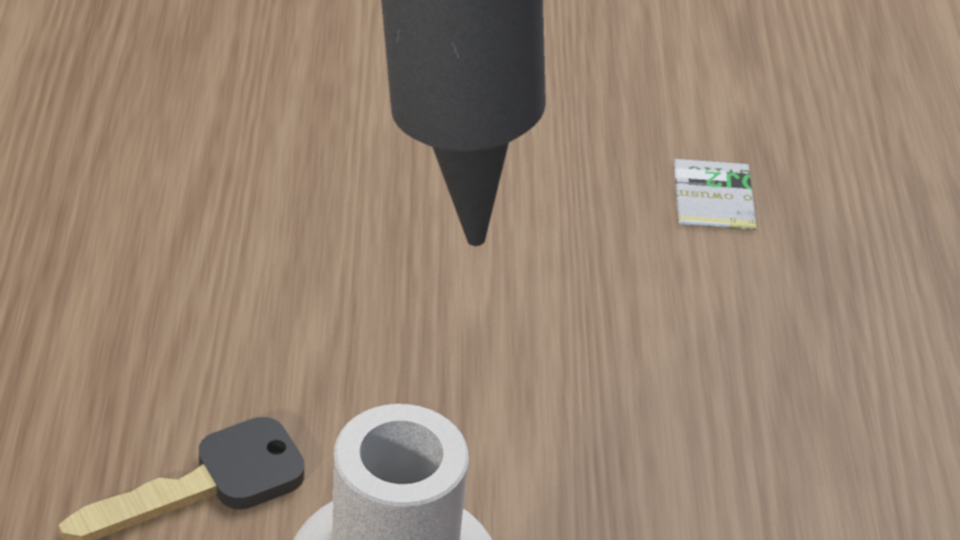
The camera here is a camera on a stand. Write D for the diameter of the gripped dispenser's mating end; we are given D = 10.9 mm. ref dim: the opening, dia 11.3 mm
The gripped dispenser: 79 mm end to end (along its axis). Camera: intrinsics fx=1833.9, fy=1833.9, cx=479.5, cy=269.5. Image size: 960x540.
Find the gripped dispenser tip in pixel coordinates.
(476, 240)
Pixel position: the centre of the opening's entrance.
(401, 451)
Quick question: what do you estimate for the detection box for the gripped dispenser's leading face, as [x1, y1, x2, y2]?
[467, 235, 485, 246]
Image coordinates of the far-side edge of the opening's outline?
(404, 420)
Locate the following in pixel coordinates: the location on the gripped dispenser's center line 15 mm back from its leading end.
(470, 137)
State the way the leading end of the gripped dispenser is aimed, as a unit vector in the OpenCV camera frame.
[0.04, 0.78, 0.63]
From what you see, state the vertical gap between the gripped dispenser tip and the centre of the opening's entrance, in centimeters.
3.9
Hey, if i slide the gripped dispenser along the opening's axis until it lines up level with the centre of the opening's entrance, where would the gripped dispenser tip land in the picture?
(455, 454)
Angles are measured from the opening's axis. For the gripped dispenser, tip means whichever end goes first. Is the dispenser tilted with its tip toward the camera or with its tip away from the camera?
It's tilted 4° with its tip toward the camera.
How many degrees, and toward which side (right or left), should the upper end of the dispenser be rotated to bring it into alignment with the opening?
7° to the right
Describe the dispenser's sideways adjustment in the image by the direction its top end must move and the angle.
Right, 7°
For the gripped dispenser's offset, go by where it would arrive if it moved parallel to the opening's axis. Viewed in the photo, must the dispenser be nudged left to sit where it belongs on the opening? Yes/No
Yes
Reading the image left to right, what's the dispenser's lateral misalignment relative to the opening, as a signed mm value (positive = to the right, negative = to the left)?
+7 mm
